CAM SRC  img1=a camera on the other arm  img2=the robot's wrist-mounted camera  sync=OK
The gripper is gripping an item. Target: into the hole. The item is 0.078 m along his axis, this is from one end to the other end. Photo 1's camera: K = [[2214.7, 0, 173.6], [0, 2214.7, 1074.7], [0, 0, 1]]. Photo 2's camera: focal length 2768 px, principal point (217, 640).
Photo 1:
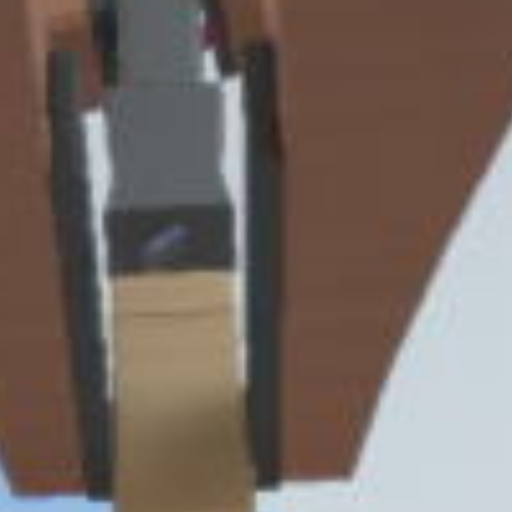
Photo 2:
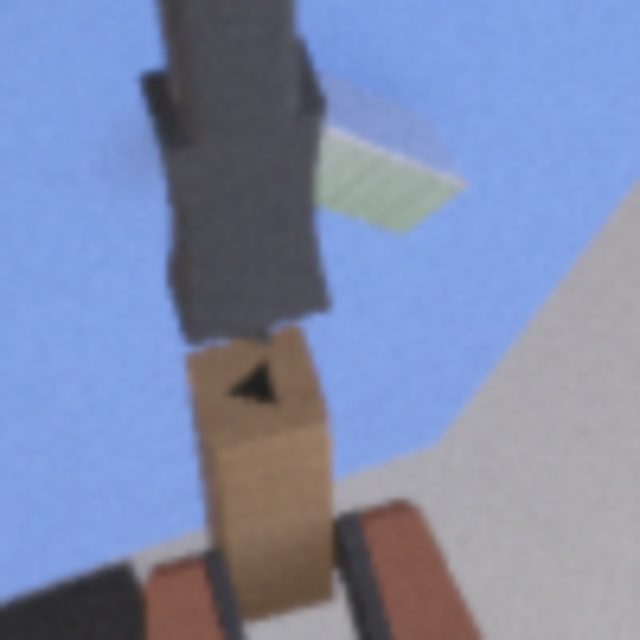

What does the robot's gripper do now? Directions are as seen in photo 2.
It's lined up and straight, so push it straight in.
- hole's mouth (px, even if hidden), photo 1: (174, 327)
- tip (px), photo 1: (171, 272)
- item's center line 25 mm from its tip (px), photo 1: (165, 146)
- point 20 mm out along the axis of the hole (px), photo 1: (168, 217)
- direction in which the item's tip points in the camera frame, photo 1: [0.02, 0.71, -0.71]
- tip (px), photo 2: (252, 329)
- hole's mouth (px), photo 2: (256, 386)
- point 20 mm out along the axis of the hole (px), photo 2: (245, 254)
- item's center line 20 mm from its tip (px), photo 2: (239, 184)
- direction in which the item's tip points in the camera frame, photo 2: [0.05, 0.39, 0.92]
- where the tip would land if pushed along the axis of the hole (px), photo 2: (257, 388)
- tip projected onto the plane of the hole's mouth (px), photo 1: (174, 325)
